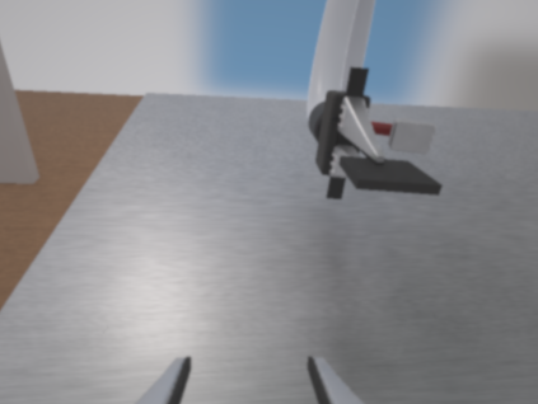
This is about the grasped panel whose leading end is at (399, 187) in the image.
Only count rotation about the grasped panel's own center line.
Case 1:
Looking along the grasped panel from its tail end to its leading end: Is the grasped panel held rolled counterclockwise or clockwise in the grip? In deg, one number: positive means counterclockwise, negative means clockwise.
0
